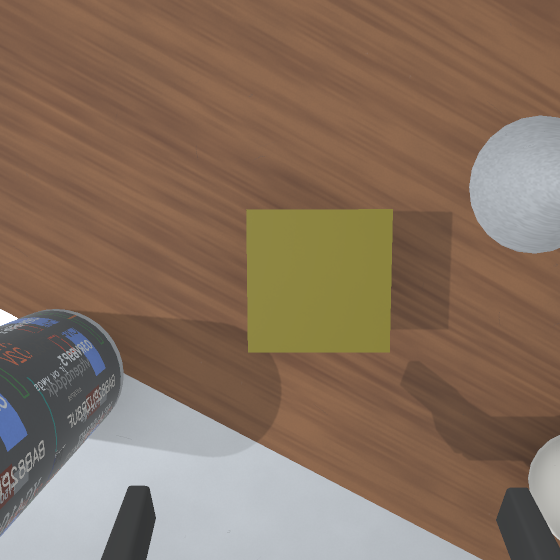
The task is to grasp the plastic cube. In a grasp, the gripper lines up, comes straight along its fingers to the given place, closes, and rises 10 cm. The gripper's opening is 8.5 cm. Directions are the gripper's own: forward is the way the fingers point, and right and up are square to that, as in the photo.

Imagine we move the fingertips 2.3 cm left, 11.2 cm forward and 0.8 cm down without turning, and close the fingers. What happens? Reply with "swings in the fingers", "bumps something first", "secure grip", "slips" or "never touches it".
bumps something first

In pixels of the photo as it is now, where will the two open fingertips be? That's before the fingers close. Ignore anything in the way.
[158, 283] and [353, 283]

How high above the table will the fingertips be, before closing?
3.4 cm

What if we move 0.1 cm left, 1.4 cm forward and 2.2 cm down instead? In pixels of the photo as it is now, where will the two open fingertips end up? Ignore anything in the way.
[168, 507] and [463, 508]

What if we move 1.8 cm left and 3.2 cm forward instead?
[115, 407] and [402, 408]

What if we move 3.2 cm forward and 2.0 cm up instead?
[168, 353] and [476, 354]
